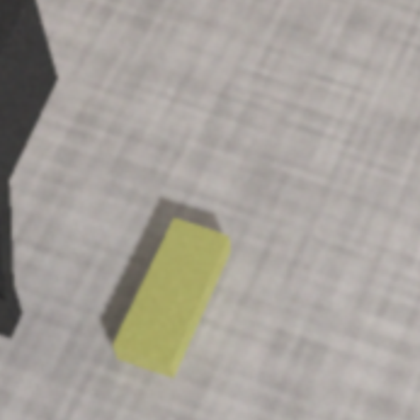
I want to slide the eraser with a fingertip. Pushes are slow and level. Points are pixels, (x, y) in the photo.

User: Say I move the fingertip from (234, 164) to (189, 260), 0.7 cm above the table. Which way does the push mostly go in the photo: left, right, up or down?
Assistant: down

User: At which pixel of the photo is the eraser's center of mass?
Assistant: (173, 296)

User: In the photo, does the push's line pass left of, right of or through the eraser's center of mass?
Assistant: Through it

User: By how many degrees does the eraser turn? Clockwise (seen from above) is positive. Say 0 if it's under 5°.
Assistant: 0
